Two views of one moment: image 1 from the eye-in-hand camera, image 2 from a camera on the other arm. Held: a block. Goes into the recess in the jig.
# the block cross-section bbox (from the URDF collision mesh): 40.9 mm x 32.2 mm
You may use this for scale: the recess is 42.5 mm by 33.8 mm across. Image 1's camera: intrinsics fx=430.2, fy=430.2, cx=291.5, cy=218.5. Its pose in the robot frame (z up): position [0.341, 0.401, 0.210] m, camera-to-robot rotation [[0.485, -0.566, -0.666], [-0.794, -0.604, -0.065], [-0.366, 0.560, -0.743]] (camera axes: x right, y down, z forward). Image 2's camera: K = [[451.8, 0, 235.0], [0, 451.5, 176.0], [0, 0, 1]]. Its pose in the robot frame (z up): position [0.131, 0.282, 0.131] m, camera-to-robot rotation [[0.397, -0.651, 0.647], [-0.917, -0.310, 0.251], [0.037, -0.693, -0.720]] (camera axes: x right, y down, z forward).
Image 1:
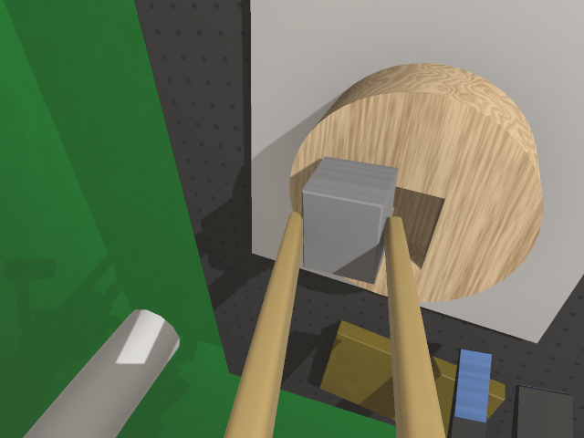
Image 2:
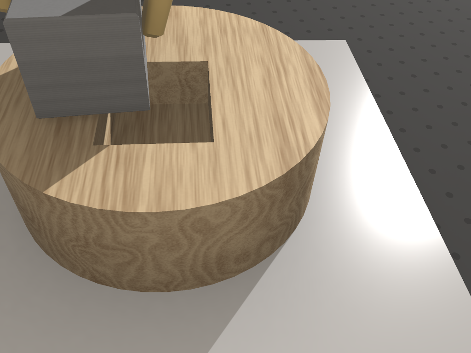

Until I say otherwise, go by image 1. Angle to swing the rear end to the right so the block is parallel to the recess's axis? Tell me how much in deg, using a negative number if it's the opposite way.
0

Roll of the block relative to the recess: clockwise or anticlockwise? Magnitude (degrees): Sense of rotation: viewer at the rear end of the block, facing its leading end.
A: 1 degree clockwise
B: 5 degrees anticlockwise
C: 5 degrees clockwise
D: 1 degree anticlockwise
B

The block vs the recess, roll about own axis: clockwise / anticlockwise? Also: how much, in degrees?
5 degrees anticlockwise
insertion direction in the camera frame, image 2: [-0.04, 0.69, 0.72]
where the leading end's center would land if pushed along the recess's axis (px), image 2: (98, 81)
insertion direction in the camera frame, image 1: [0.37, -0.56, 0.74]

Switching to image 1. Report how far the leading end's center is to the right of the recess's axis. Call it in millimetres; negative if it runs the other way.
-20
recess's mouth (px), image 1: (395, 226)
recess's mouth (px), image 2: (156, 98)
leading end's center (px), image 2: (97, 76)
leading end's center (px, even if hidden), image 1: (357, 200)

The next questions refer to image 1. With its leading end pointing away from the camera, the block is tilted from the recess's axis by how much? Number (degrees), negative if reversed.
0

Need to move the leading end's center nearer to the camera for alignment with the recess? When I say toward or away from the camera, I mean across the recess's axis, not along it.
no
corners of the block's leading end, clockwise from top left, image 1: (326, 157), (396, 168), (386, 240), (325, 227)
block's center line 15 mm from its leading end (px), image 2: (88, 34)
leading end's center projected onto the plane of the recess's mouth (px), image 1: (358, 198)
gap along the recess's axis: 2 mm
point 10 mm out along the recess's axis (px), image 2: (153, 71)

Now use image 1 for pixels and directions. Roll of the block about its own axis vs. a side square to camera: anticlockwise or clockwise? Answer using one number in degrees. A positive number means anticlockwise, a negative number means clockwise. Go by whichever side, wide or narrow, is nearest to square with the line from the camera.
17

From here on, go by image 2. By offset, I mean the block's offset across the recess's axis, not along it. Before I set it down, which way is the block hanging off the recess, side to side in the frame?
Left
